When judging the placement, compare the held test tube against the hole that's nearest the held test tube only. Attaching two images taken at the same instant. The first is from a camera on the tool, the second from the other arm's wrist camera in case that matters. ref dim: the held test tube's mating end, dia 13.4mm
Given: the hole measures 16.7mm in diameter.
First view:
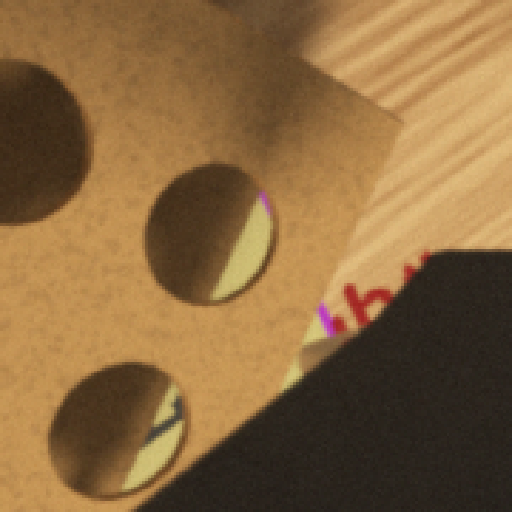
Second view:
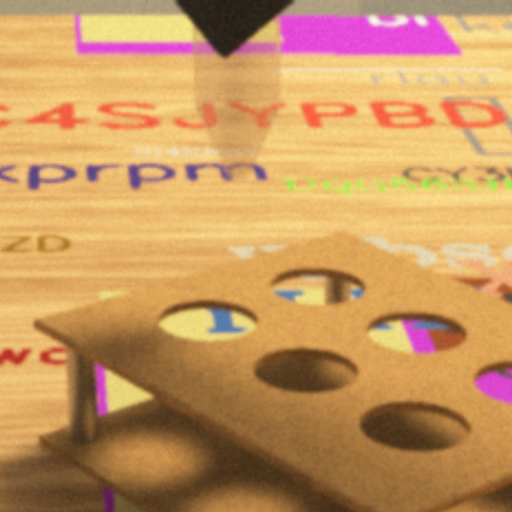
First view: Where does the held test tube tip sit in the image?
(310, 357)
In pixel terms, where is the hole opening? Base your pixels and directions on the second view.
(207, 319)
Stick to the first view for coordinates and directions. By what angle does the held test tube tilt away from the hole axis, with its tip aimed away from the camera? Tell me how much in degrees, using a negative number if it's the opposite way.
2
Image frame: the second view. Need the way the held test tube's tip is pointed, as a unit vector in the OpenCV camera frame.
[-0.01, 0.81, 0.59]
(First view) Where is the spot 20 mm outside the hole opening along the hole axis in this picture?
(315, 282)
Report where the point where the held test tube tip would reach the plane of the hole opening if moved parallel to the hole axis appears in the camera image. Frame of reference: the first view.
(196, 298)
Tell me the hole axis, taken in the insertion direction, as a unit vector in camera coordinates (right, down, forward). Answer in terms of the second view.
[-0.03, 0.85, 0.53]
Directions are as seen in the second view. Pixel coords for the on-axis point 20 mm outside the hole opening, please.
(208, 203)
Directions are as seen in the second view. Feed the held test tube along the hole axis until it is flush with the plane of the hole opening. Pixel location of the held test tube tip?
(236, 306)
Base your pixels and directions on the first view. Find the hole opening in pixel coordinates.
(214, 235)
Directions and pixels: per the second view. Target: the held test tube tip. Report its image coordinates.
(238, 176)
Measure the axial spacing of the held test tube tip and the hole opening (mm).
22.7 mm
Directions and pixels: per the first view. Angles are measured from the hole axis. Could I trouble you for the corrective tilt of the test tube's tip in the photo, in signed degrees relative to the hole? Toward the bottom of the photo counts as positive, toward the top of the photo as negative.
-4°
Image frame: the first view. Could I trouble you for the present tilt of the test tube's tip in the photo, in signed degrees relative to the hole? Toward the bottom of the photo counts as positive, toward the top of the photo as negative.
+4°
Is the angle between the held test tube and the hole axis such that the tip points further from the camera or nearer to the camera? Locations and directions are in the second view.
further
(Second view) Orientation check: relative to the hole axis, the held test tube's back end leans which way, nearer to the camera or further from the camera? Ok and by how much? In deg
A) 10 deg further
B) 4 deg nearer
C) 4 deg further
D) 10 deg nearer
B
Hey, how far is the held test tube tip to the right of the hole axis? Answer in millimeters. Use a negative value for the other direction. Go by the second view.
4.8
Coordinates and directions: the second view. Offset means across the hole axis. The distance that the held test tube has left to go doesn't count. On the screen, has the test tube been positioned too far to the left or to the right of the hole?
It has been positioned too far to the right.
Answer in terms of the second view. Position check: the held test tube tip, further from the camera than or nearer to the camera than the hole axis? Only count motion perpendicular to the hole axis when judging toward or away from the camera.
further
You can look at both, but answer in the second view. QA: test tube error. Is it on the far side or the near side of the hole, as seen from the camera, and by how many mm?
Far side, 5.8 mm
